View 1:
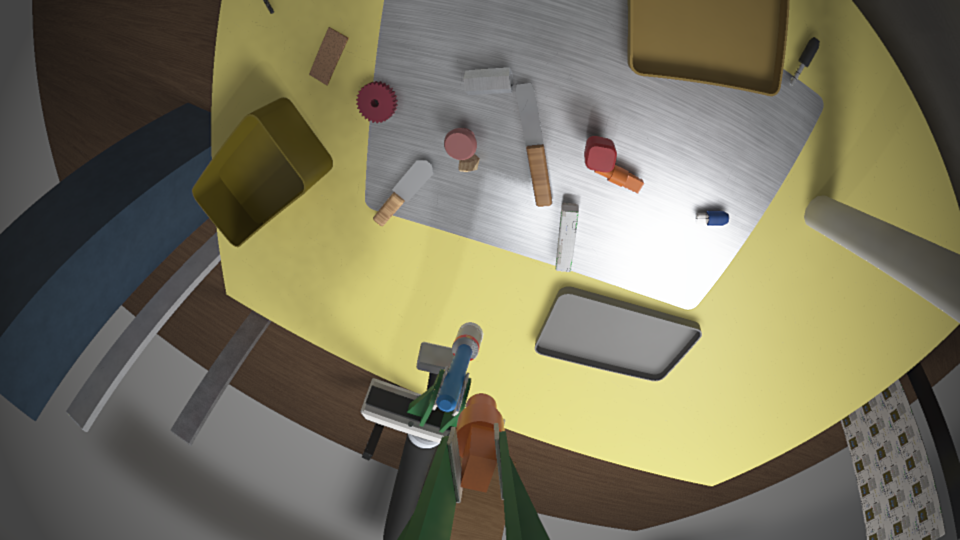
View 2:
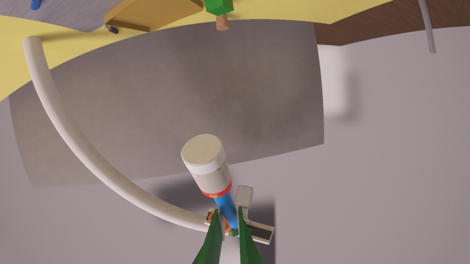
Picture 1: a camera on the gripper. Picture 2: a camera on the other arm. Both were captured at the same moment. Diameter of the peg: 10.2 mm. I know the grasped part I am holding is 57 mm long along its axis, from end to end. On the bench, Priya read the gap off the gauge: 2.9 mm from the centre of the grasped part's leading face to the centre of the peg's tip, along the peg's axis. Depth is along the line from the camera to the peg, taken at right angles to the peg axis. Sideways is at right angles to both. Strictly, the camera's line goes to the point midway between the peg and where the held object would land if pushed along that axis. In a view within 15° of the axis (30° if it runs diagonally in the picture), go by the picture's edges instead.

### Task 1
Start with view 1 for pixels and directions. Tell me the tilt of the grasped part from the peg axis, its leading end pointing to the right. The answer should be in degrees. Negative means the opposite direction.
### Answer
-3
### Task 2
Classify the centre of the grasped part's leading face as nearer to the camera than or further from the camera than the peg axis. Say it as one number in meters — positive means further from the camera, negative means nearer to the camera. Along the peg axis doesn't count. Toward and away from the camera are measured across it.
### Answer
-0.0066
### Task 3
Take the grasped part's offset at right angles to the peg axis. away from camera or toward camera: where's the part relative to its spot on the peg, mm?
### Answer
toward camera, 6.6 mm
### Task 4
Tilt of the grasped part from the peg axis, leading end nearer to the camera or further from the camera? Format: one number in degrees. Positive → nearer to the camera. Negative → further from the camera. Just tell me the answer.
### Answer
-10
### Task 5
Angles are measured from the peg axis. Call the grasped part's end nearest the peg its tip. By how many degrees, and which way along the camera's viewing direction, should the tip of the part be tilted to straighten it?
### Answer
10° toward the camera
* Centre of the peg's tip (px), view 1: x=445, y=405
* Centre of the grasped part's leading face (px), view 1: x=481, y=406
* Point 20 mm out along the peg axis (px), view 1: x=436, y=428
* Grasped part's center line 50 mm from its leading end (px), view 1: x=478, y=464
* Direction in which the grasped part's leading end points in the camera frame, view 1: [0.02, -0.07, 1.00]
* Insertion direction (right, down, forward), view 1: [0.11, -0.22, 0.97]
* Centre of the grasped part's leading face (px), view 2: x=216, y=218
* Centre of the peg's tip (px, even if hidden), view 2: x=235, y=223
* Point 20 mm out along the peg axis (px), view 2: x=238, y=230
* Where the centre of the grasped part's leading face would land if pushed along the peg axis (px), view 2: x=215, y=217
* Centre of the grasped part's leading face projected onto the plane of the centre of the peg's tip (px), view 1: x=481, y=403
